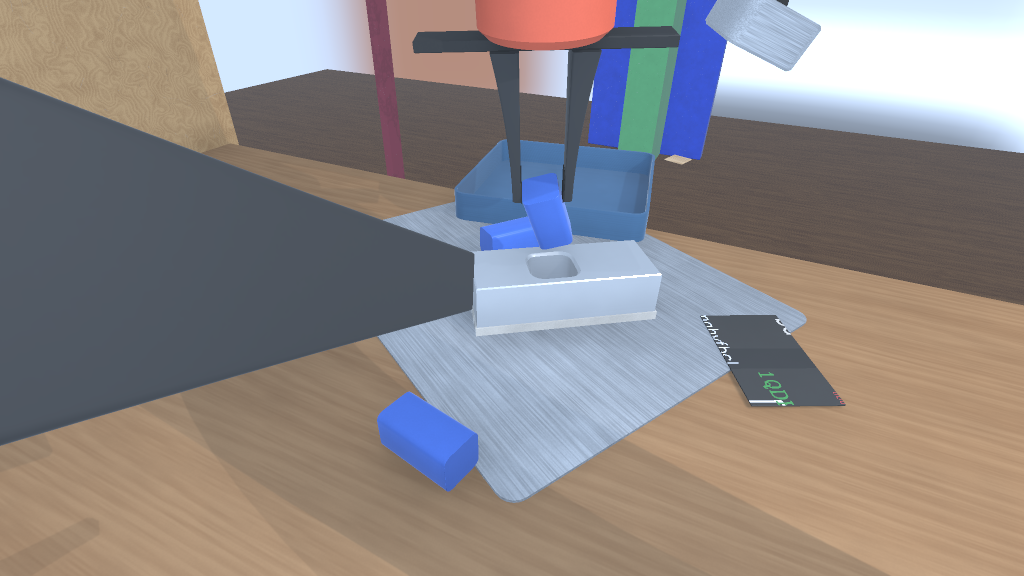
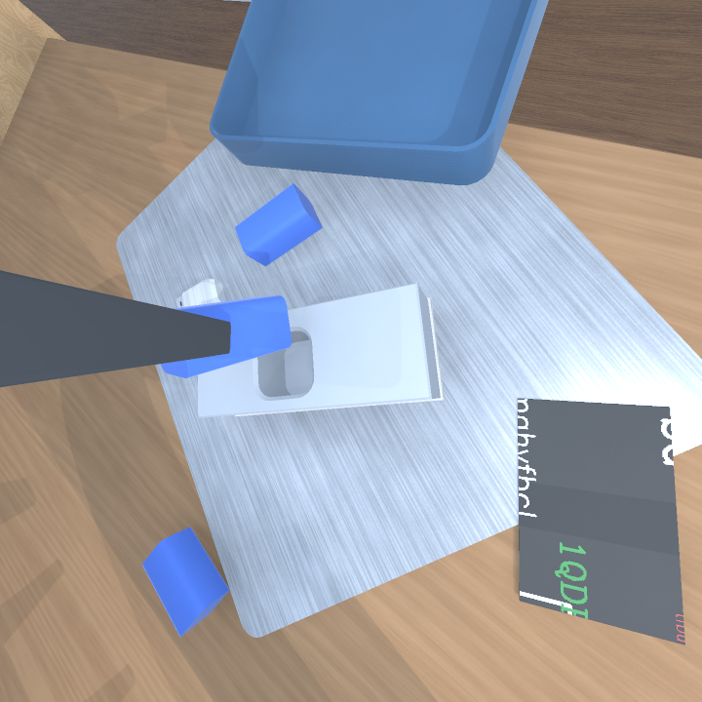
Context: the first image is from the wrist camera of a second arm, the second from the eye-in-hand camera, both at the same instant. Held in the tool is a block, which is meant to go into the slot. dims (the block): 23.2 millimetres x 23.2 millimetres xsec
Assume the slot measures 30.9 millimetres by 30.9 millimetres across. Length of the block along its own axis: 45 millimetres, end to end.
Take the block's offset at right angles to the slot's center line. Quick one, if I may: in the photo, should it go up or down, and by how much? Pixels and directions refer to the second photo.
Down, 17.9 mm

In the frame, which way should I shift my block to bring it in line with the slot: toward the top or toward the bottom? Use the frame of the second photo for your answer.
bottom

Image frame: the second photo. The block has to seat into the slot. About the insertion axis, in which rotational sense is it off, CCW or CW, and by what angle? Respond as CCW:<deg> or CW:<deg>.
CW:11

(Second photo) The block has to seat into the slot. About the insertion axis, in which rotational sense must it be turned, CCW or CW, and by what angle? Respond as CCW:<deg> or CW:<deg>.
CCW:11

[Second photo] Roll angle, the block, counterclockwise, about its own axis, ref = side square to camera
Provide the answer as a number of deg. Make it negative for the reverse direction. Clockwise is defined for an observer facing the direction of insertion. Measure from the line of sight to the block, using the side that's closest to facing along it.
-8

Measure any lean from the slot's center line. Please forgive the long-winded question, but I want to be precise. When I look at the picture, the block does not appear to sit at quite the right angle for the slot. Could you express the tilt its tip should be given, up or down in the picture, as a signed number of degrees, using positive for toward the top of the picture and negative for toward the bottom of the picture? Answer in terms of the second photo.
-23°

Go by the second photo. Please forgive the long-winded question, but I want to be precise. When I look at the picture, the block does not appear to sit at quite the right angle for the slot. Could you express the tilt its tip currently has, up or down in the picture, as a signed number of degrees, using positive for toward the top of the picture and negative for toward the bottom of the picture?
+23°

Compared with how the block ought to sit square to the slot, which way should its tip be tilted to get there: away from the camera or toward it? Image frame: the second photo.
Away from the camera

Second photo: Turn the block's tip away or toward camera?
away
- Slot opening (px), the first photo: (552, 264)
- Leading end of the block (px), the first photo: (555, 234)
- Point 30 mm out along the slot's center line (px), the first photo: (555, 224)
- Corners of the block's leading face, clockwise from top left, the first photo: (537, 225), (569, 218), (573, 243), (539, 250)
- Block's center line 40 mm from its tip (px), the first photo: (541, 193)
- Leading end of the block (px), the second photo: (272, 322)
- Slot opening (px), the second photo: (281, 363)
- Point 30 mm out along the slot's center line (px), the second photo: (239, 357)
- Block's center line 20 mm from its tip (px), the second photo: (232, 330)
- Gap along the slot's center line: 0.0137 m
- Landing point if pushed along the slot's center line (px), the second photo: (289, 327)
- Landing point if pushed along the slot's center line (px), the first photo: (553, 251)
